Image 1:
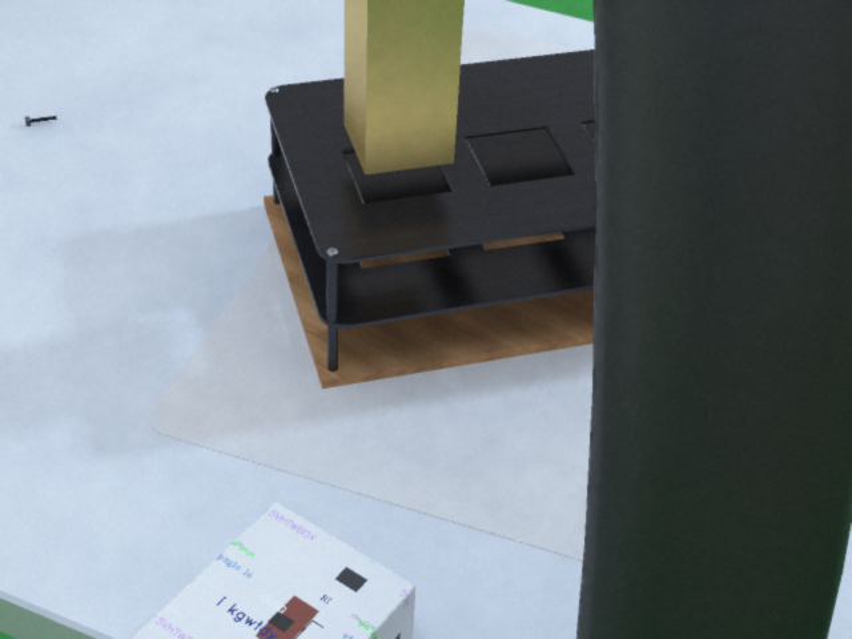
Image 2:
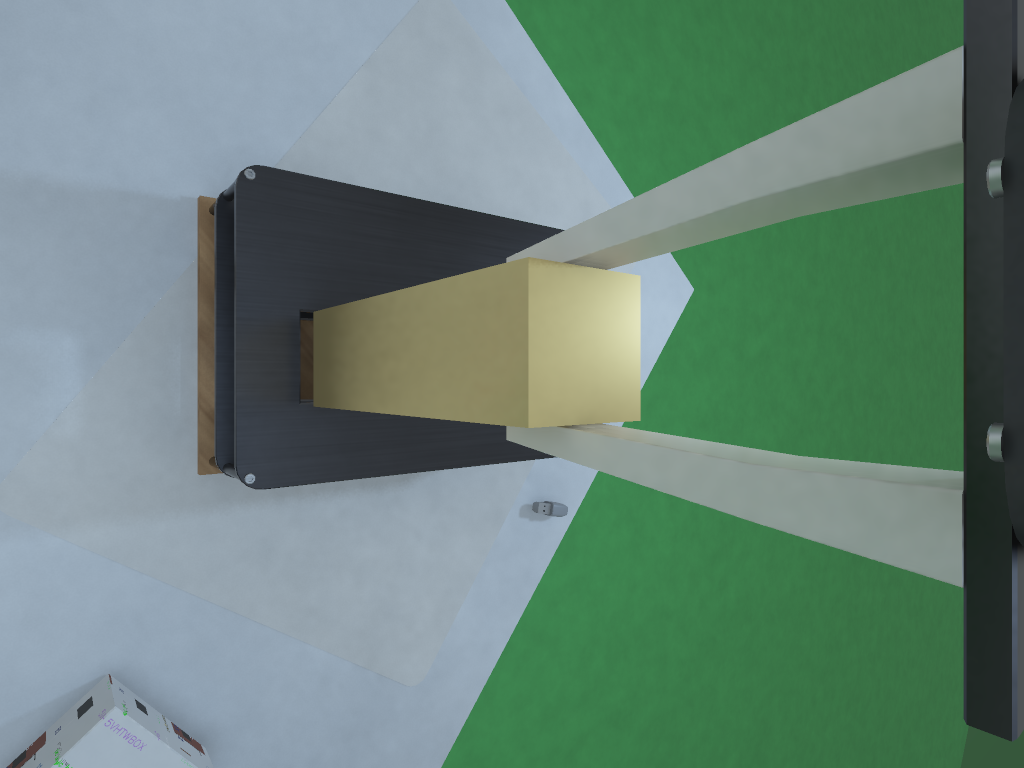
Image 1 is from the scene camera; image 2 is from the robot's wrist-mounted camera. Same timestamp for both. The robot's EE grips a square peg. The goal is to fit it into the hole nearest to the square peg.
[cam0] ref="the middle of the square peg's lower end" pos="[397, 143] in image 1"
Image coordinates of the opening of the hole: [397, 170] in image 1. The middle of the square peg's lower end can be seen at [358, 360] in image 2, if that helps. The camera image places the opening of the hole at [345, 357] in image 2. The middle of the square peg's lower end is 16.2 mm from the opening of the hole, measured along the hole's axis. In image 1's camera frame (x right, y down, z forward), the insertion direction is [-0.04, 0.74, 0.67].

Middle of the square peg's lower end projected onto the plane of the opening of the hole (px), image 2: [344, 361]
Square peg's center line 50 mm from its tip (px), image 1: [401, 47]
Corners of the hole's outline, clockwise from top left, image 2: [301, 311], [385, 317], [385, 400], [301, 402]
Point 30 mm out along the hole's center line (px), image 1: [398, 115]
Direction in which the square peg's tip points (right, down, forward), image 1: [-0.04, 0.74, 0.67]
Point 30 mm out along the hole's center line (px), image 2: [372, 356]
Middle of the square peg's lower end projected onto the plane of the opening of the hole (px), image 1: [396, 172]

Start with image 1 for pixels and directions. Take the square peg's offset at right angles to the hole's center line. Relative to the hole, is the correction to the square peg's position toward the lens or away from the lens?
Away from the lens
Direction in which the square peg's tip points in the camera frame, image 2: [-0.62, 0.00, 0.78]
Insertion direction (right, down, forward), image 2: [-0.62, 0.00, 0.78]
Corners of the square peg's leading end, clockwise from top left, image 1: [343, 123], [428, 113], [453, 163], [365, 174]

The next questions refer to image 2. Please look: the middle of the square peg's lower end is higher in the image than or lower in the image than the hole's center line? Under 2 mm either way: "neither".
neither

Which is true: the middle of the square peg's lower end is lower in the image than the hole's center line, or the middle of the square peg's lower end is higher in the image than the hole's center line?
Lower

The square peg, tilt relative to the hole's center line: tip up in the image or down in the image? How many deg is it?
0.0°
